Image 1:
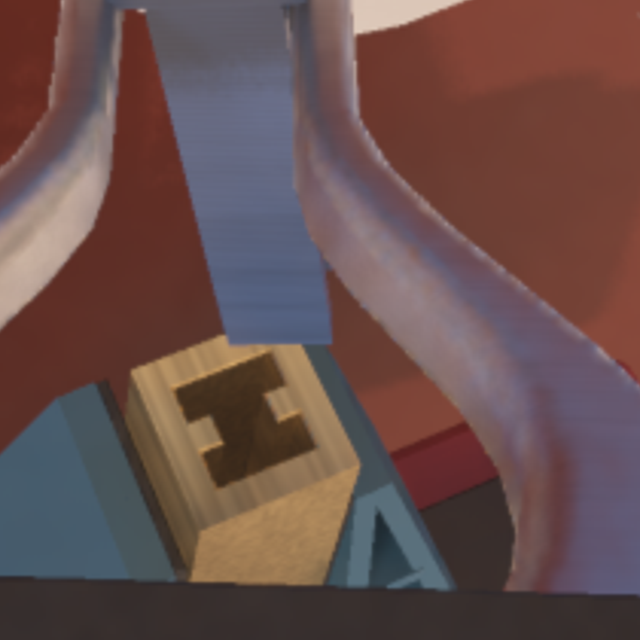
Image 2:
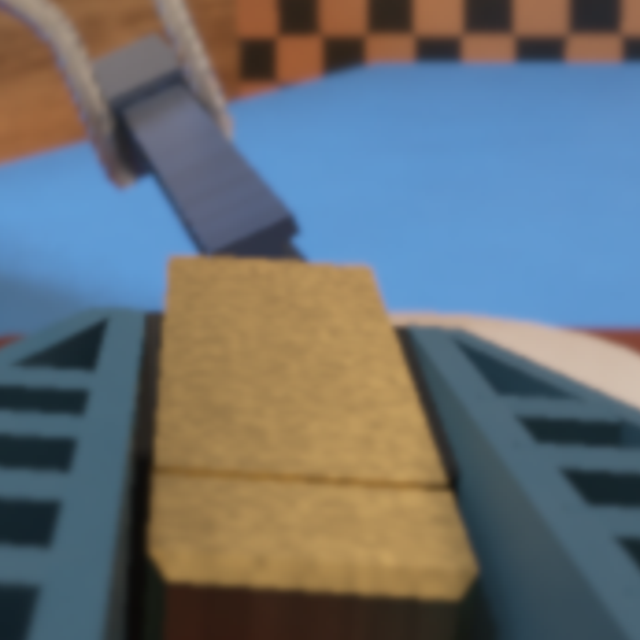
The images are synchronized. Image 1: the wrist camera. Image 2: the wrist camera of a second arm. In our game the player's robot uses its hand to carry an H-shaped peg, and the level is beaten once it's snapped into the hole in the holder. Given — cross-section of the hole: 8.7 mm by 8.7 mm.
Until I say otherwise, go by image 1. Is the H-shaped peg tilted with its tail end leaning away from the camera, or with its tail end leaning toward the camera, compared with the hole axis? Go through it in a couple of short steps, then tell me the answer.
Tip at [280, 294]
30 mm back along its center line: [242, 97]
If it were straight, that would be at [331, 63]
The difference has a component of 47.5 px toward the camera
At about 13.26 px/mm, that's 47.5 / 13.26 = 3.6 mm
Its tail end leans asin(3.6 / 30) = 7° that way, so its tip points away from the camera
Final answer: Toward
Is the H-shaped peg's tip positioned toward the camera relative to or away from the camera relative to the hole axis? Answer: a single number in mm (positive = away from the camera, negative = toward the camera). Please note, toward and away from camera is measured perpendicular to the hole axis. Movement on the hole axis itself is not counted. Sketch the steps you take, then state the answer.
Image 1: tip at [280, 294], hole at [244, 416]
Image 2: tip at [268, 272], hole at [262, 353]
Let g be the gap along the axis, d the offset away from image 1's camera, and s the offset to the right in image 1
s ≈ 0.7 mm
In image 1 it looks 8.9 mm out along the axis: 0.43 g + 0.9 d = 8.9
In image 2 it looks 6.6 mm out along the axis: 0.41 g - 0.81 d + 0.42 s = 6.6
Solving: g = 18.0 mm, d = 1.3 mm
Final answer: +1.3
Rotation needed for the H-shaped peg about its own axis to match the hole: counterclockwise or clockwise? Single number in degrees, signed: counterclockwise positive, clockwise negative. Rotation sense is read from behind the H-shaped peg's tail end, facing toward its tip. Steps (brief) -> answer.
Across its tip, its midline runs from [229, 295] to [331, 293]
Matched to the hole, that would run from [233, 316] to [326, 271]
So it's rolled about 26° clockwise
Final answer: +26
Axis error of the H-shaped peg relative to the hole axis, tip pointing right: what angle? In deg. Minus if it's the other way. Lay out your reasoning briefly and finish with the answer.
Tip at [280, 294]
30 mm back along its center line: [242, 97]
If it were straight, that would be at [331, 63]
The difference has a component of 78.7 px left
At about 15.83 px/mm, that's 78.7 / 15.83 = 5.0 mm
Its tail end leans asin(5.0 / 30) = 10° that way, so its tip points right
Final answer: +10
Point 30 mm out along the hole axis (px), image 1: [285, 224]
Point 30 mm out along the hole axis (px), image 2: [247, 219]
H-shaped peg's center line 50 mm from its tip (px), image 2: [161, 122]
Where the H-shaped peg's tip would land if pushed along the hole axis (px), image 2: [280, 362]
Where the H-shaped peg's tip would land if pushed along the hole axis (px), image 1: [256, 403]
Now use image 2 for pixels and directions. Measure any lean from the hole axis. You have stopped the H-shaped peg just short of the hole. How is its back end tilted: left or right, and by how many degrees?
Left, 12°
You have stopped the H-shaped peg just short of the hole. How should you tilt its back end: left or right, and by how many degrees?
Right, 12°
